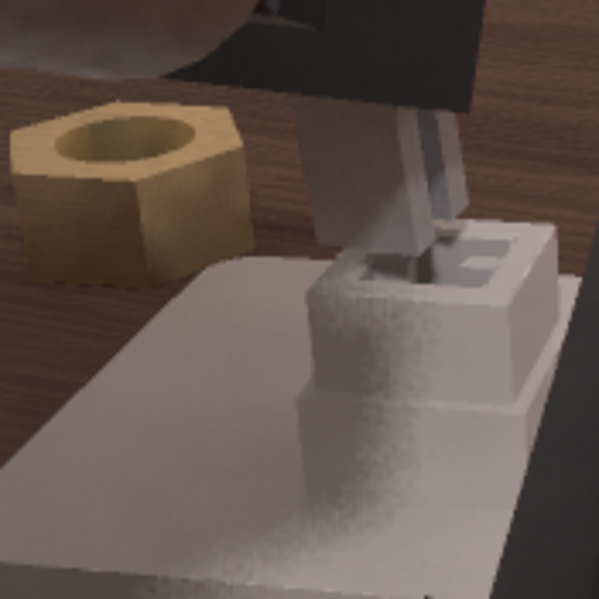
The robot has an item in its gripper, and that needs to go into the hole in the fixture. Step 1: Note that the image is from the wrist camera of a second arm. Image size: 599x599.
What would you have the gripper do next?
Tilt the item's back end 5° right and 5° away from the camera, pivoting on its bottom. Roll it 11° counterclockwise, as seen from its back end. Move the item 5.1 mm right. Then guide it straight in.
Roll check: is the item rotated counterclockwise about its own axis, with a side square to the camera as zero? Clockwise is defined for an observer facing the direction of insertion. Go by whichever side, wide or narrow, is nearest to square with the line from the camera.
No
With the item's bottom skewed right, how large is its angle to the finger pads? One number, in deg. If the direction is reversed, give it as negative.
+2
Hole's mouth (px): (436, 255)
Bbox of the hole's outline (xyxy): [360, 228, 509, 285]
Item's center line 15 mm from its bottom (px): (376, 119)
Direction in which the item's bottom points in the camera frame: [0.06, 0.87, 0.50]
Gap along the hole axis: 5.0 mm
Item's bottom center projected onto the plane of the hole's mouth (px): (397, 258)
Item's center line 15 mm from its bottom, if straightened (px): (386, 114)
